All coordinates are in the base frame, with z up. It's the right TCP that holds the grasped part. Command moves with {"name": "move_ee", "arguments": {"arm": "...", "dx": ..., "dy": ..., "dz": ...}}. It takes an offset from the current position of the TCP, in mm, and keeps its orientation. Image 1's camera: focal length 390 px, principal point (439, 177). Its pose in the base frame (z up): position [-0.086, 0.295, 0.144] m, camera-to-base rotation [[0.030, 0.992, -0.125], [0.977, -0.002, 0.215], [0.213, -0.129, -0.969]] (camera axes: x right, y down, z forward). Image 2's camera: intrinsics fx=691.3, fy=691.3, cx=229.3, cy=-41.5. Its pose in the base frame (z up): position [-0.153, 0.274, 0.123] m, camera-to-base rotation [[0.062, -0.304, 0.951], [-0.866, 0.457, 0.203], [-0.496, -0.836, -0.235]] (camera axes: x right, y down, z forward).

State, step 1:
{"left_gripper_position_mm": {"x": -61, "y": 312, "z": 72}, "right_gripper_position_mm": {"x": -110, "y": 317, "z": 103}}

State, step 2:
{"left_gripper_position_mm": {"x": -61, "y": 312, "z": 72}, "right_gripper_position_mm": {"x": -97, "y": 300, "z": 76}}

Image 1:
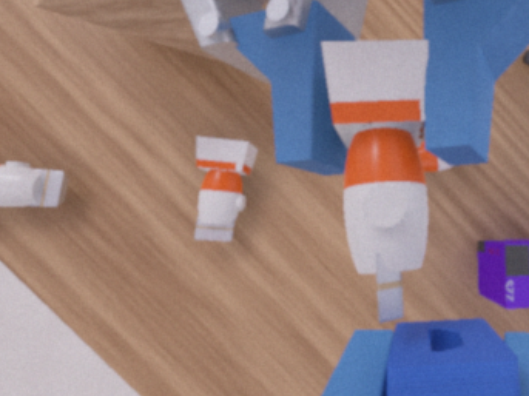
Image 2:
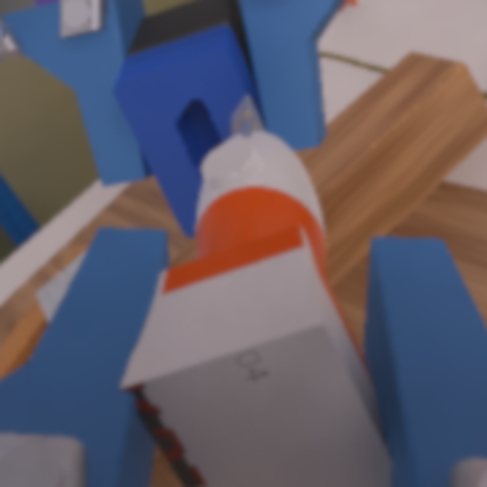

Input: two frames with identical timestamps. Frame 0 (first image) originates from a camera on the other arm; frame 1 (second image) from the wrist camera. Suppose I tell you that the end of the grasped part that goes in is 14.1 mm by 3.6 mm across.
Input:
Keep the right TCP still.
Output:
{"name": "move_ee", "arguments": {"arm": "right", "dx": 0, "dy": 0, "dz": 0}}

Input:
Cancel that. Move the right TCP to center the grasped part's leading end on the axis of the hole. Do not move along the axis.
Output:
{"name": "move_ee", "arguments": {"arm": "right", "dx": 0, "dy": 9, "dz": -1}}
